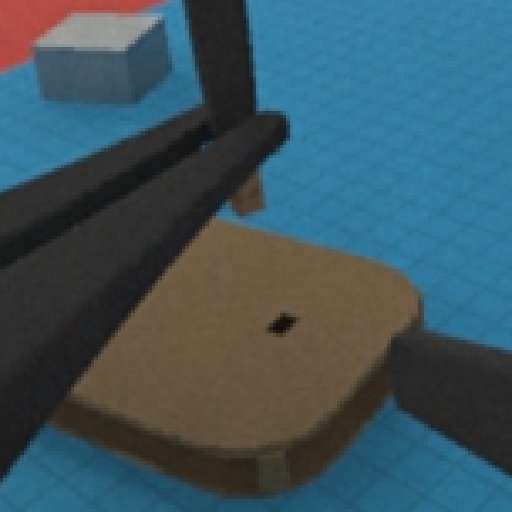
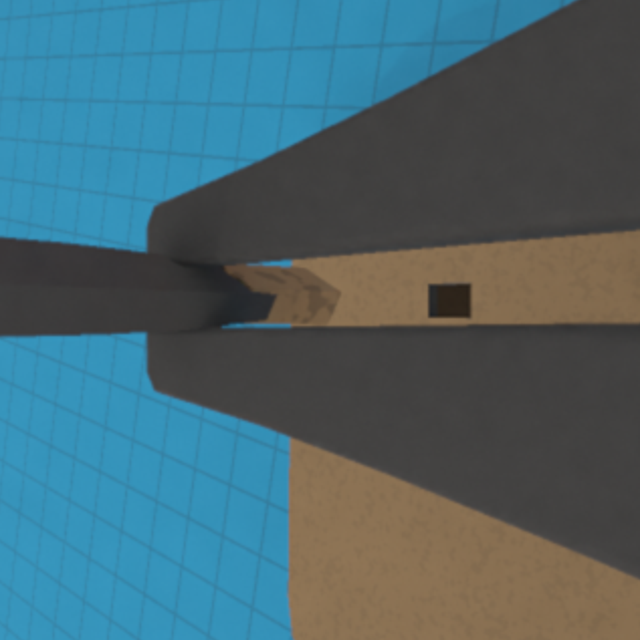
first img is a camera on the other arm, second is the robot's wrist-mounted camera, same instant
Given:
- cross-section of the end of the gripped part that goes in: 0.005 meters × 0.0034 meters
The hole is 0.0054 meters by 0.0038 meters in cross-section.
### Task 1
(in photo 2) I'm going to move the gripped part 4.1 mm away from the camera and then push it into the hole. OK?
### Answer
No. Roll the gripped part 29° counterclockwise, as seen from its tail end. Then make that move, and slide it straight in.

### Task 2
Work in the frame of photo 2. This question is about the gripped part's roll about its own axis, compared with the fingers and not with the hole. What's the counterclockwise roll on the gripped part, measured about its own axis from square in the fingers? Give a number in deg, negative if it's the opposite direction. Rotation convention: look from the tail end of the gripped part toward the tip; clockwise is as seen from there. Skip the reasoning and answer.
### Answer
-30

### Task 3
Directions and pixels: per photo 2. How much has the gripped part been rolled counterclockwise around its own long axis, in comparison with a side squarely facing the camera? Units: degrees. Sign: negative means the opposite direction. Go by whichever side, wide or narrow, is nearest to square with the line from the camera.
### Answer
-26
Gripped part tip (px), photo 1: (248, 209)
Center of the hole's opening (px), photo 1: (282, 324)
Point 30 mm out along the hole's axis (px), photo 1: (259, 175)
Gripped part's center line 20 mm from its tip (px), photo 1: (230, 100)
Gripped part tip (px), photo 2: (317, 295)
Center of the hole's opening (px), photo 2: (449, 300)
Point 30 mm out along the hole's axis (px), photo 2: (253, 293)
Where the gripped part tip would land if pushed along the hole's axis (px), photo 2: (481, 301)
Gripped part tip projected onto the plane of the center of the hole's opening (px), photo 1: (268, 337)

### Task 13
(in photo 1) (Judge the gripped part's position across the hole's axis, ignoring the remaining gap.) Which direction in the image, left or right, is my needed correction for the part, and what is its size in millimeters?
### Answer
Right, 2.8 mm

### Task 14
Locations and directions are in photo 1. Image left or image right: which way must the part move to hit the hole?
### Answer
Image right
